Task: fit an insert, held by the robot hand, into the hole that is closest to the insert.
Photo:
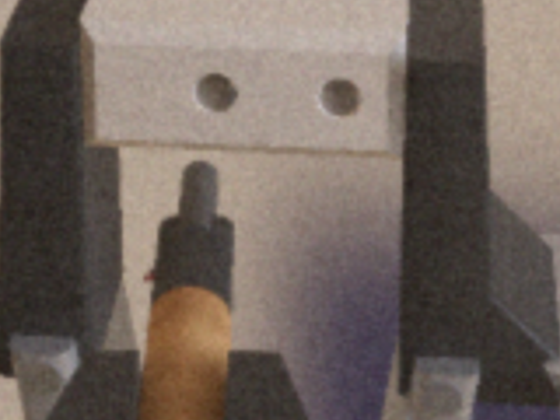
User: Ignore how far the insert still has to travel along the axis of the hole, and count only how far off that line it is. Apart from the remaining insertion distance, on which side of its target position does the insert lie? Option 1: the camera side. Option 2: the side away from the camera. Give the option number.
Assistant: 2
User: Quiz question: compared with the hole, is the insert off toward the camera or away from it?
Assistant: Away from it
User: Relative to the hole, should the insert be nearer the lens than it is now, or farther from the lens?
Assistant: Nearer
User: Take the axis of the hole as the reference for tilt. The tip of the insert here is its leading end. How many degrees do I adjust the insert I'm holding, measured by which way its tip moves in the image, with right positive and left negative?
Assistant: 5°
